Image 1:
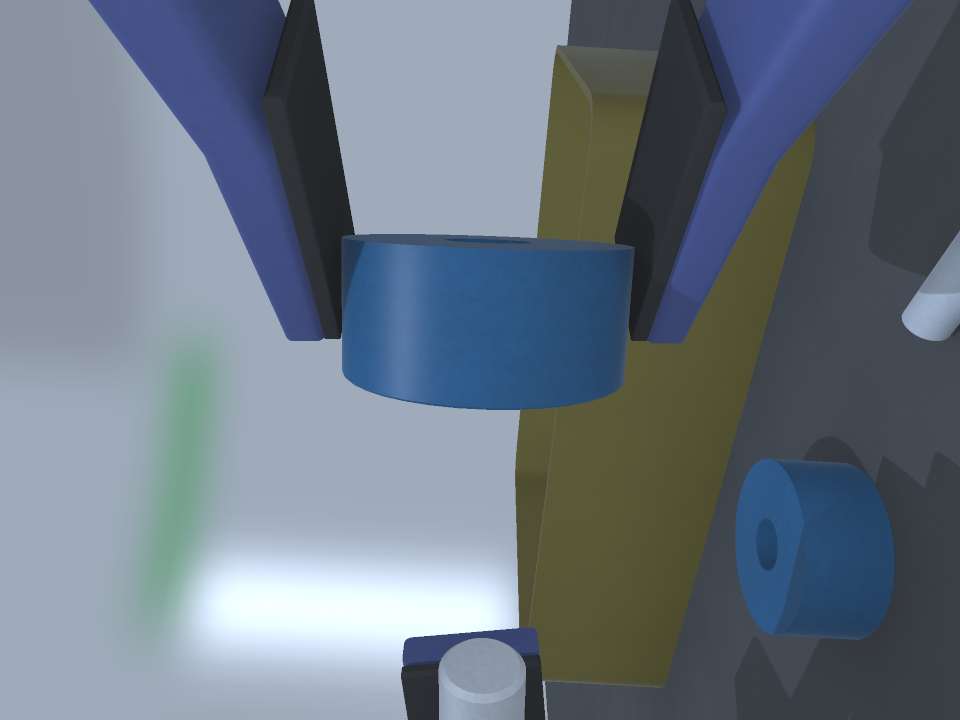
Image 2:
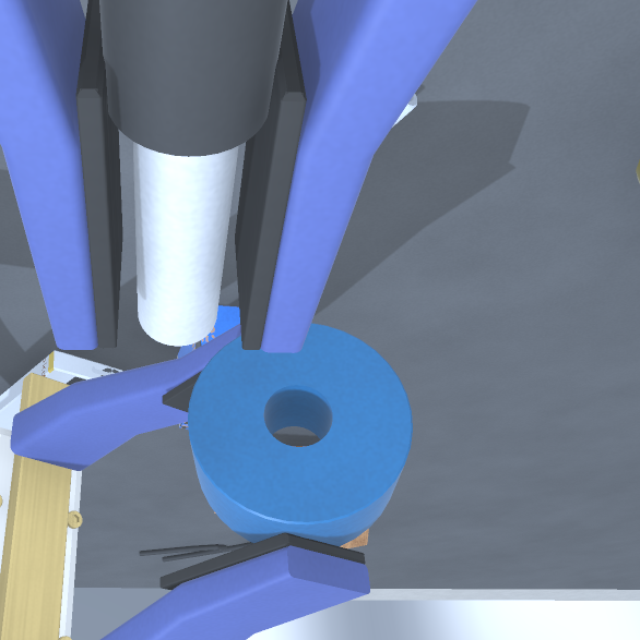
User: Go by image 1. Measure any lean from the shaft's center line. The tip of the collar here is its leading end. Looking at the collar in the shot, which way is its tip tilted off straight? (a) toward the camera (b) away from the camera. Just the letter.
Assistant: a

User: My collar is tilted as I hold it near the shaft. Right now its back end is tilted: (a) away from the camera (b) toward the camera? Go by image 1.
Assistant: a

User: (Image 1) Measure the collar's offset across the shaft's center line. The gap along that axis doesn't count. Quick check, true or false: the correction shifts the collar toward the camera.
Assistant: True

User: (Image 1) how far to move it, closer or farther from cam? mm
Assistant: closer, 20.0 mm

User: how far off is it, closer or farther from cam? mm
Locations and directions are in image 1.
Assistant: farther, 20.0 mm
